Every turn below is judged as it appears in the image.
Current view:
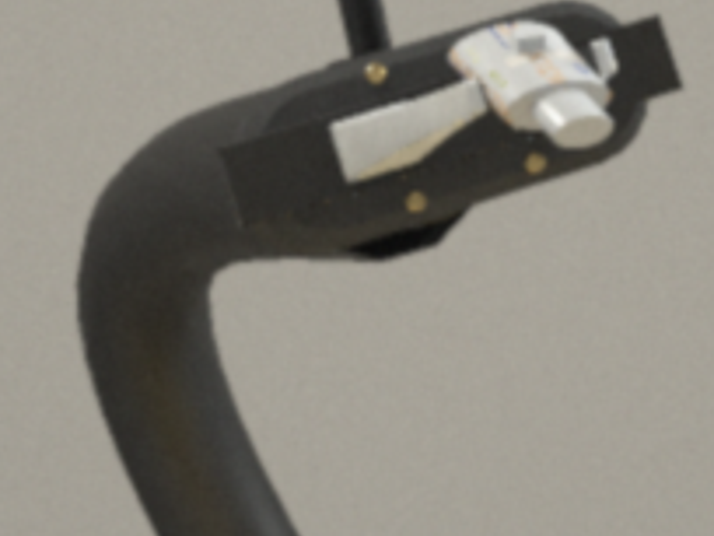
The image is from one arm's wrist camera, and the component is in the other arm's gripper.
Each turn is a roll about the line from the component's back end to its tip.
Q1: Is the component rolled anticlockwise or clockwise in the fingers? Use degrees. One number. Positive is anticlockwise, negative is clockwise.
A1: -9.4

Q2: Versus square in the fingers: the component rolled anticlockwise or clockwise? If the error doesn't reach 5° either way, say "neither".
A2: clockwise

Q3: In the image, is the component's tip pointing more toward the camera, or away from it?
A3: toward
